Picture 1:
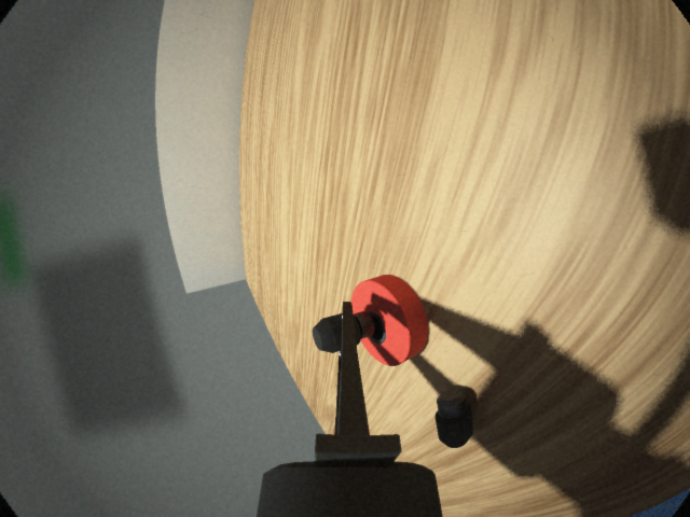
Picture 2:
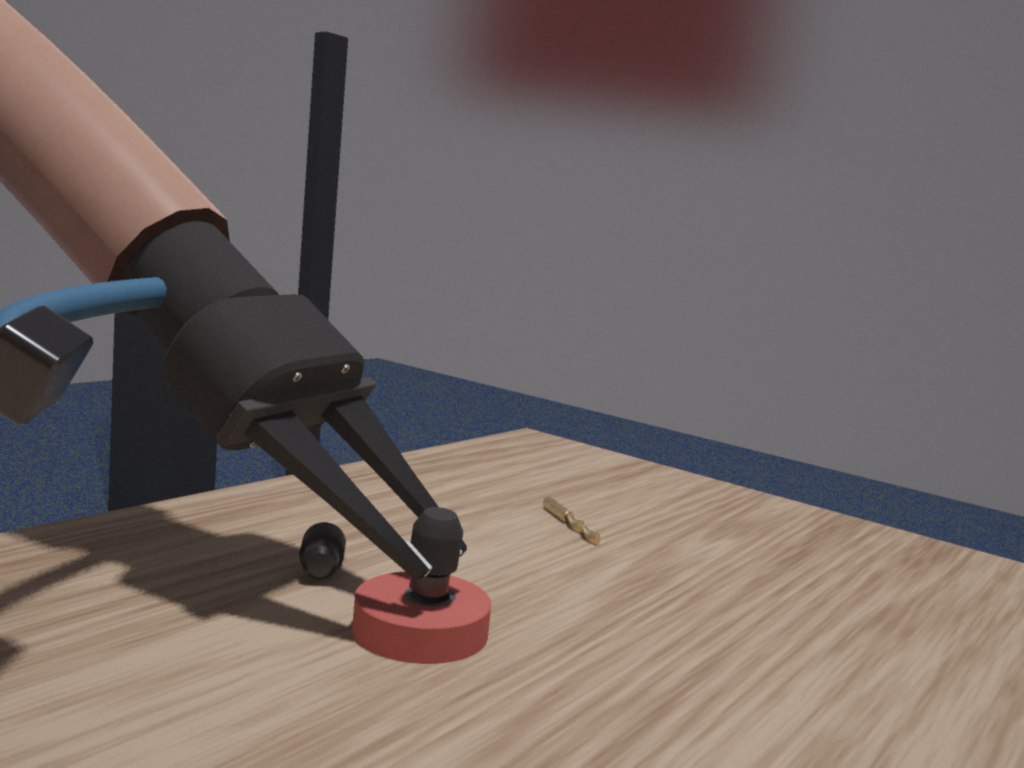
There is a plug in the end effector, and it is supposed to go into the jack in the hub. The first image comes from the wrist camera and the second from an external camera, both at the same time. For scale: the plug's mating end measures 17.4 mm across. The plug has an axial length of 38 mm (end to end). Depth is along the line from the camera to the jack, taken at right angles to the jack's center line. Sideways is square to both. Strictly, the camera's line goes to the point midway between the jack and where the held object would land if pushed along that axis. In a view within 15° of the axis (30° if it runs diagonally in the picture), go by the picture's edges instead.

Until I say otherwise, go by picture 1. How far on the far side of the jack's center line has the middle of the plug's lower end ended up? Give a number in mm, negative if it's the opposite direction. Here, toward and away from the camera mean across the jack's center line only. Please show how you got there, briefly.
Picture 1: tip at [370, 322], jack at [374, 327]
Picture 2: tip at [427, 592], jack at [430, 595]
Let g be the gap along the axis, d the offset away from picture 1's camera, and s the offset downward in picture 1
s ≈ -4.5 mm
In picture 1 it looks 1.2 mm out along the axis: 0.85 g + 0.53 d + 0.01 s = 1.2
In picture 2 it looks -1.2 mm across the axis (right is positive): 0.94 d - 0.35 s = -1.2
Solving: g = 3.3 mm, d = -3.0 mm
Answer: -3.0

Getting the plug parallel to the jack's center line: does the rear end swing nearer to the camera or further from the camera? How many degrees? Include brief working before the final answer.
If it were straight, the plug would be seen about 59° from end-on
It's seen about 61° from end-on
Its rear end leans 61 - 59 = 2° further from the camera, so its tip points nearer to the camera
Answer: nearer, 2 degrees
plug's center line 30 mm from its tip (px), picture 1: [328, 335]
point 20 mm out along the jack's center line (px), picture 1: [349, 338]
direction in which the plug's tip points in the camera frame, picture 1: [0.88, -0.16, 0.45]
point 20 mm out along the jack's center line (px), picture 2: [434, 552]
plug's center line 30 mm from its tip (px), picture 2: [438, 529]
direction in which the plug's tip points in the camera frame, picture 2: [-0.17, 0.96, 0.21]
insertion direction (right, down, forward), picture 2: [-0.10, 0.98, 0.17]
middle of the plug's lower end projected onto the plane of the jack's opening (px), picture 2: [427, 599]
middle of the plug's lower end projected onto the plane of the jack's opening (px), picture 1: [374, 320]
